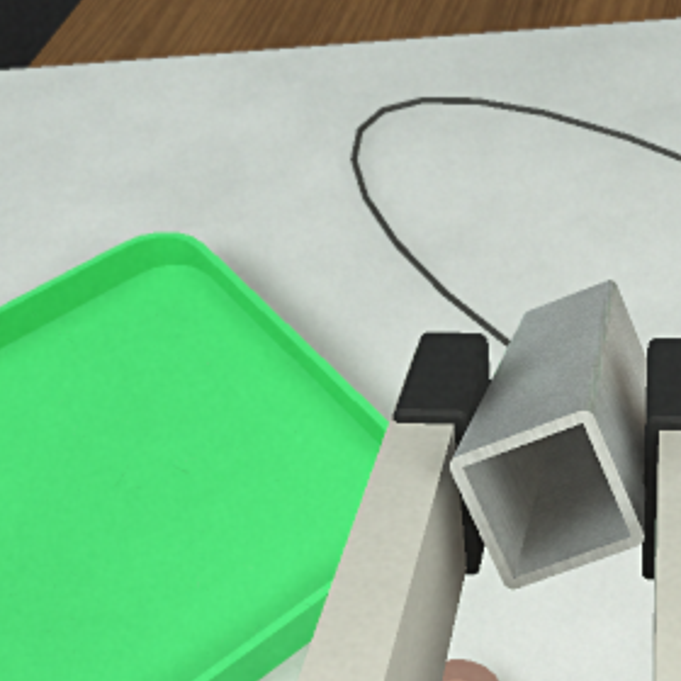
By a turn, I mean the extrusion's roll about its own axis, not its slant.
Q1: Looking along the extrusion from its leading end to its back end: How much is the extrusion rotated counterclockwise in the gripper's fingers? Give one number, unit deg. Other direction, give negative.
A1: -23

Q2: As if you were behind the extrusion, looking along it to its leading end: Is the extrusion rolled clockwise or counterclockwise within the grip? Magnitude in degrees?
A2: 23° counterclockwise

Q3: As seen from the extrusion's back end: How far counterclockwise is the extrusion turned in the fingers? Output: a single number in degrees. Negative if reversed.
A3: +23

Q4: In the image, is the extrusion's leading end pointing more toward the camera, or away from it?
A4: Away
